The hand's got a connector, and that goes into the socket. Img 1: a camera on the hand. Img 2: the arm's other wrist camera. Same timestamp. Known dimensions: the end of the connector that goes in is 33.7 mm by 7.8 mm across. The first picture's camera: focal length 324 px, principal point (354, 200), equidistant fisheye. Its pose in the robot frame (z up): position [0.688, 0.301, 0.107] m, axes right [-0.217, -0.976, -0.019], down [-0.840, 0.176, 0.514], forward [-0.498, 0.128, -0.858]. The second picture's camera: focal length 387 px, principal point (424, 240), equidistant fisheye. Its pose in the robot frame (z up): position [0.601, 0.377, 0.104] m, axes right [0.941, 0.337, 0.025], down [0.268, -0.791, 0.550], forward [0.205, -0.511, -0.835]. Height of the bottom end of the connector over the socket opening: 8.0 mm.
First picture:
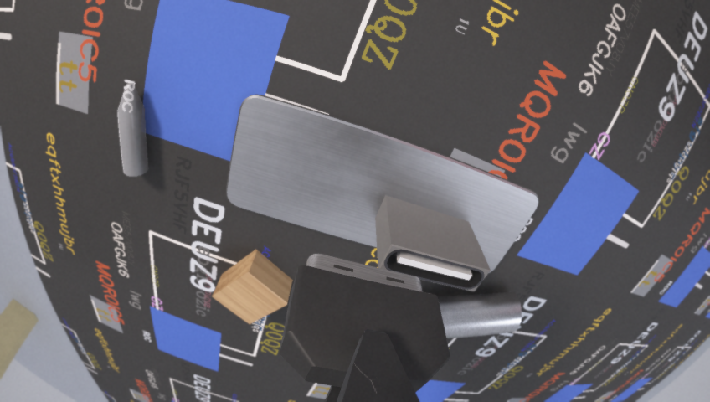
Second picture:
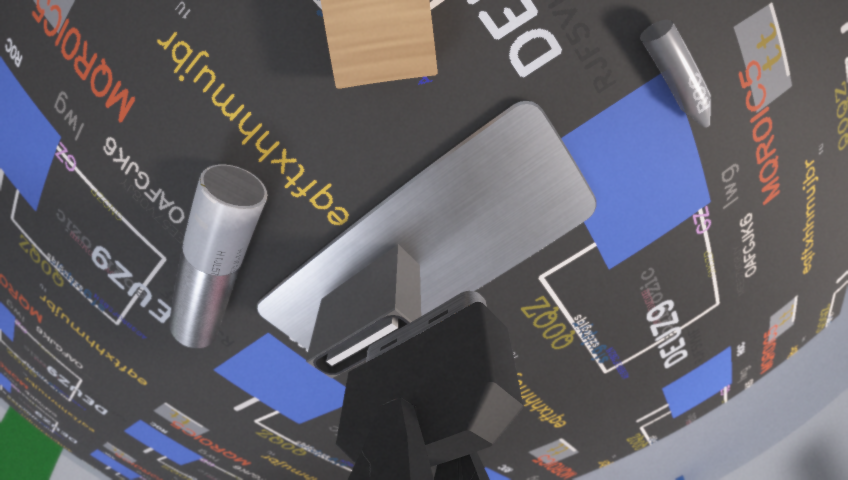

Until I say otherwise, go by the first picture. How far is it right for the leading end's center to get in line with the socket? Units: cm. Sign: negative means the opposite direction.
2.16
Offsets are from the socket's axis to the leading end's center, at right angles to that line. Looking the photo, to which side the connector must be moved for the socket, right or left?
Right
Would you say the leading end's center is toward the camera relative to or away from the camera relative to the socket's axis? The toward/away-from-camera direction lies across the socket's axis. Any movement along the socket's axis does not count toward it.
toward
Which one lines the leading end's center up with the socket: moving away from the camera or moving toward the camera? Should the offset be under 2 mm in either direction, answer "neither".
away
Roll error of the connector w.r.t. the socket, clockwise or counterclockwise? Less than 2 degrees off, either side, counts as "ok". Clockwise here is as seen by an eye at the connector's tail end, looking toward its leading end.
ok
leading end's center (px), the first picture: (365, 274)
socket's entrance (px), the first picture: (437, 271)
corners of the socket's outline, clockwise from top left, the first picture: (393, 249), (485, 272), (473, 289), (383, 268)
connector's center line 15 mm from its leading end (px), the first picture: (365, 316)
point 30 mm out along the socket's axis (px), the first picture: (455, 349)
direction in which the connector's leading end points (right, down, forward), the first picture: [0.01, -0.54, 0.84]
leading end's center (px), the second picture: (423, 329)
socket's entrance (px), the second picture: (359, 348)
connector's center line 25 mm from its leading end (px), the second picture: (422, 419)
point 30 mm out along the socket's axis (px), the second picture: (348, 442)
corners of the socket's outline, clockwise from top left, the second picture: (311, 362), (394, 313), (414, 330), (331, 376)
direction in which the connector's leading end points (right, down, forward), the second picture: [0.01, -0.54, 0.84]
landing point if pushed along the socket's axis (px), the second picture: (422, 306)
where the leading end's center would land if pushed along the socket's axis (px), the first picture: (364, 256)
